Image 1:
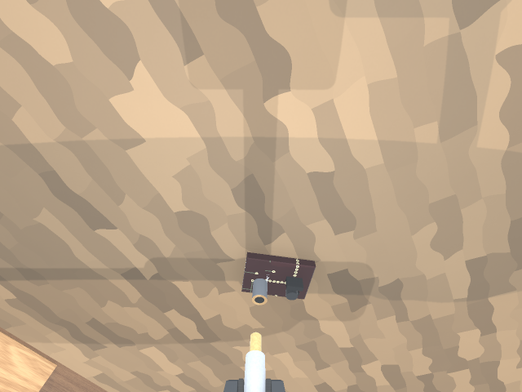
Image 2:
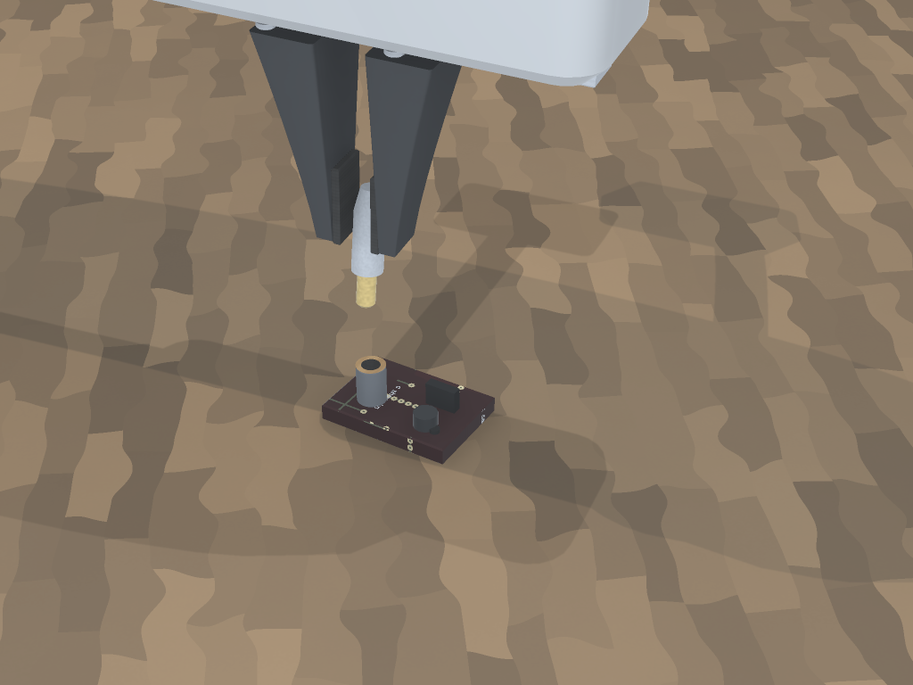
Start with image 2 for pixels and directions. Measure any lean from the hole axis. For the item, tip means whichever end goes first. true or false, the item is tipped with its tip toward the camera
true
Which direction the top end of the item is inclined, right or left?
It is inclined to the right.
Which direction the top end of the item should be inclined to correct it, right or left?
It should be inclined to the left.
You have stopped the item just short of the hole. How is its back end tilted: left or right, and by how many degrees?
Right, 4°
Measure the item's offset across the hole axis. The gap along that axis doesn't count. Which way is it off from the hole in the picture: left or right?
Left
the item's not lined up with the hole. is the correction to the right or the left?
to the right
